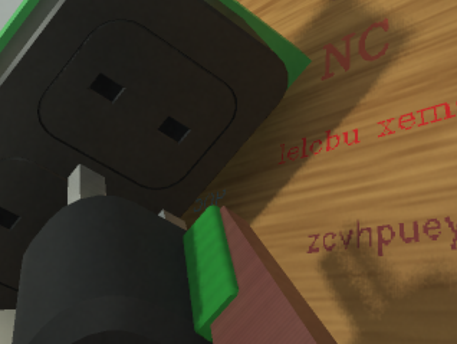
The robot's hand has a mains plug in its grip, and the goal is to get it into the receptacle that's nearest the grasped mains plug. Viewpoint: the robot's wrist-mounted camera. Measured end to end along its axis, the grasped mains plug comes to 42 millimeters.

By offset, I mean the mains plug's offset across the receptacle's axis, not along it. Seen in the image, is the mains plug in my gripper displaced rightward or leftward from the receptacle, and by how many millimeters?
Leftward, 7 mm

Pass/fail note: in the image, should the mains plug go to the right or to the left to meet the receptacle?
To the right

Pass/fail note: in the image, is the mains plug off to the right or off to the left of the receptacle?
Off to the left

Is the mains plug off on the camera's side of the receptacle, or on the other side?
the other side

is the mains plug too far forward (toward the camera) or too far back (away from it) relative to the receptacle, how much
too far back, 6 mm

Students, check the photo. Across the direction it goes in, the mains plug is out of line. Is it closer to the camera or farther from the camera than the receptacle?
Farther
